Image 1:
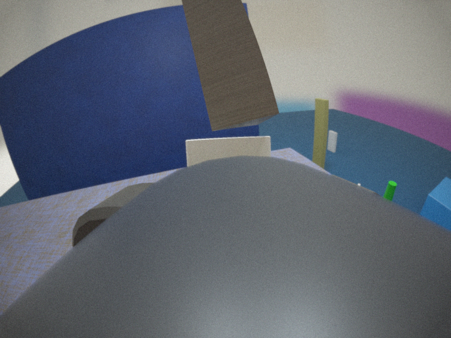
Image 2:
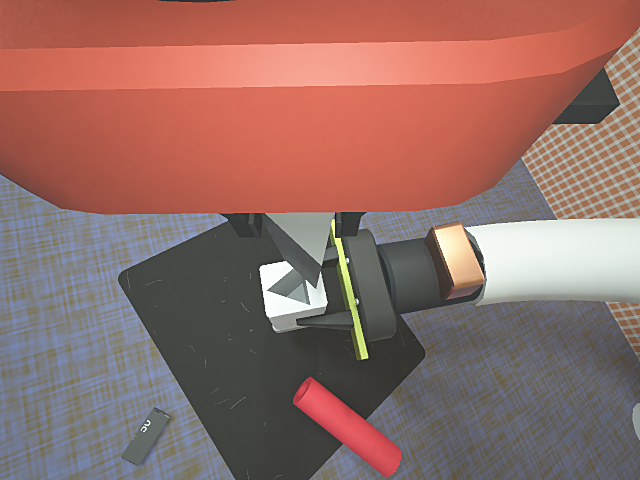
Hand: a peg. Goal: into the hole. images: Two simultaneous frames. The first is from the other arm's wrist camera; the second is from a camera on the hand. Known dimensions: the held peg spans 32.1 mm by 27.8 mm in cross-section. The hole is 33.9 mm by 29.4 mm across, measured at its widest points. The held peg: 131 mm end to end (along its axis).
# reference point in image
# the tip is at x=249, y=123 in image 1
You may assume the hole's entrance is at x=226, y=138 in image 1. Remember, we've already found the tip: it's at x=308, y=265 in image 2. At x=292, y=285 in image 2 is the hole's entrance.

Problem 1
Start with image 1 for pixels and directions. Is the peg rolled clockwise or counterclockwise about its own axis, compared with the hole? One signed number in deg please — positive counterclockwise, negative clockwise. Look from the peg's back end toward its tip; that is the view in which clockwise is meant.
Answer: -25
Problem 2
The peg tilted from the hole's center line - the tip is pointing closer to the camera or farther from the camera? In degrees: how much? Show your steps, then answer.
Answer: Tip at x=249, y=123
50 mm back along its center line: x=225, y=36
If it were straight, that would be at x=242, y=33
The difference has a component of 1.5 px farther from the camera
At about 0.9 px/mm, that's 1.5 / 0.9 = 1.7 mm
Its back end leans asin(1.7 / 50) = 2° that way, so its tip points closer to the camera
Final answer: closer, 2°
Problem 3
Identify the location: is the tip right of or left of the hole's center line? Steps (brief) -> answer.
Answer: Tip at x=249, y=123, hole at x=226, y=138
Gap along the axis ≈ 6.7 mm
Pushed straight in, it lands at x=250, y=137
Its miss has a component of 23.7 px right
Scale that way ≈ 1.93 px/mm
Offset = 23.7 / 1.93 = 12.3 mm
Final answer: right
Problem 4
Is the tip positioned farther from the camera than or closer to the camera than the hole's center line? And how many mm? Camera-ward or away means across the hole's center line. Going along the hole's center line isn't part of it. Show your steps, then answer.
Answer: Image 1: tip at x=249, y=123, hole at x=226, y=138
Image 2: tip at x=308, y=265, hole at x=292, y=285
Let g be the gap along the axis, d the offset away from image 1's camera, and s the offset to the right in image 1
s ≈ 12.3 mm
In image 1 it looks 6.9 mm out along the axis: 1.0 g - 0.01 d = 6.9
In image 2 it looks 13.5 mm across the axis (right is positive): -1.0 d + 0.07 s = 13.5
Solving: g = 6.8 mm, d = -12.6 mm
Final answer: closer, 12.6 mm
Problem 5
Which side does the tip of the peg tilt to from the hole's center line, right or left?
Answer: right
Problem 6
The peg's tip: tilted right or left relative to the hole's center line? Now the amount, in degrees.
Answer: right, 10°
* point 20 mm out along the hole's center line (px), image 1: x=224, y=102
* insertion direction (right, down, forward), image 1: [0.05, 0.99, 0.14]
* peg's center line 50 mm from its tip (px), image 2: x=308, y=253
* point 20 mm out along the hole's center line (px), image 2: x=291, y=277
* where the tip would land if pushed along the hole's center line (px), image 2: x=308, y=267
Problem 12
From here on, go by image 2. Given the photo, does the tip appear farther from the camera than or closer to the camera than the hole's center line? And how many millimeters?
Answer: farther, 12.7 mm
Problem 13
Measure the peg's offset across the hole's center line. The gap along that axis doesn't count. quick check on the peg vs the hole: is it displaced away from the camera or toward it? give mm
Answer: away from the camera, 12.7 mm
